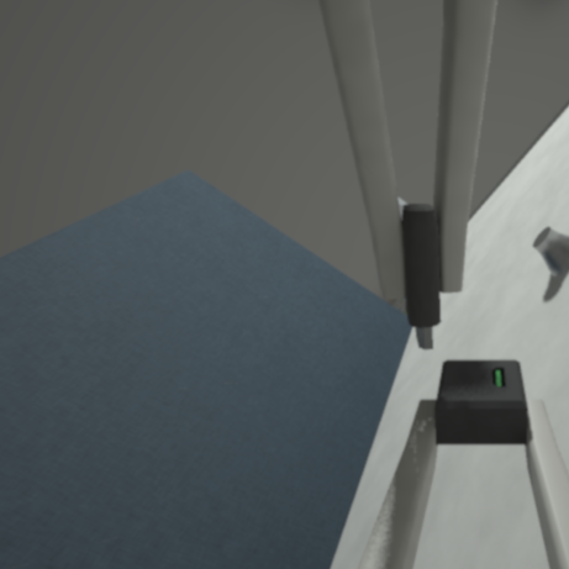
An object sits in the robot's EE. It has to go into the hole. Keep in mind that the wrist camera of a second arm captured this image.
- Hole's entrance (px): [498, 376]
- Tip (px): [423, 341]
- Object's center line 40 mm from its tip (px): [419, 224]
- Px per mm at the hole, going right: 2.7
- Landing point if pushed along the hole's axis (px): [425, 385]
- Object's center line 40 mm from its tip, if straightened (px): [419, 224]
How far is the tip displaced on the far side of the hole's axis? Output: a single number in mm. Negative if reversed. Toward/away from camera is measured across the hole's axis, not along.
-5
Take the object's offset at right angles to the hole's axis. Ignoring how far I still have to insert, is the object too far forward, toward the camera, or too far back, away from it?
It's too far forward.
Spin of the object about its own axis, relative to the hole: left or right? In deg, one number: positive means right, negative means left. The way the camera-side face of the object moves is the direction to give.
13
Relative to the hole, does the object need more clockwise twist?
Yes.
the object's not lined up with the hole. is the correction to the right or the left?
to the right
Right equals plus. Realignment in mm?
26 mm
